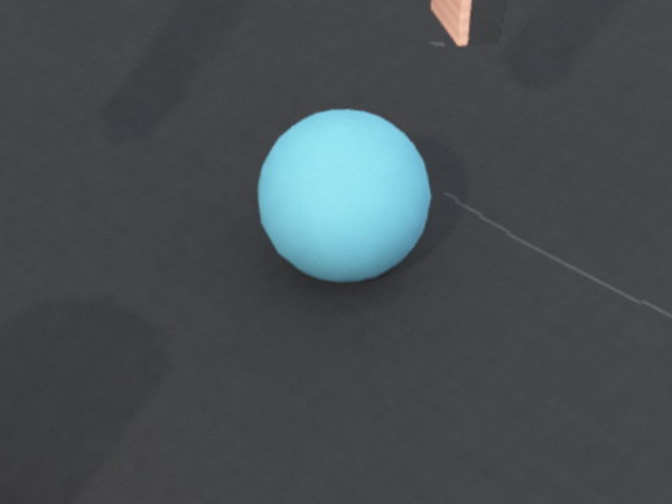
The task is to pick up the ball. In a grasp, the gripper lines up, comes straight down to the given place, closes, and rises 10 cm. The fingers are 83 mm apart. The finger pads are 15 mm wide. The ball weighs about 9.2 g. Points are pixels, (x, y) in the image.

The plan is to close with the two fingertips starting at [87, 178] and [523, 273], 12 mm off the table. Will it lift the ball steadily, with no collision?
Yes
